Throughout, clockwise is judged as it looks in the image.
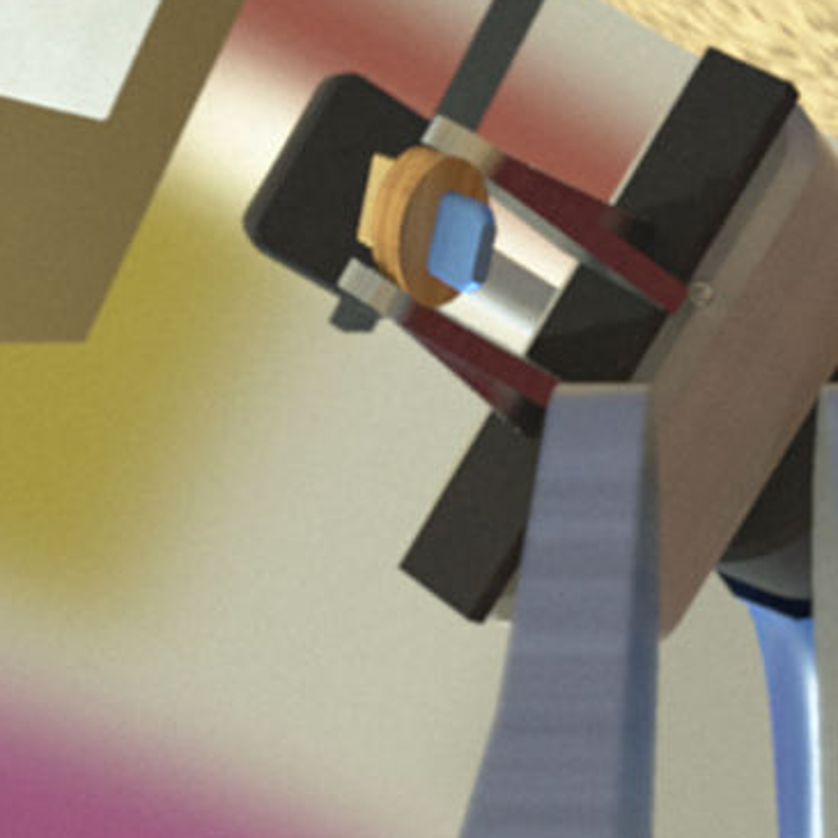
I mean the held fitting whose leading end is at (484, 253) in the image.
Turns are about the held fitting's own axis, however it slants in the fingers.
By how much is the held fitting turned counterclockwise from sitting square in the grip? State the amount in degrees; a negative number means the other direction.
19
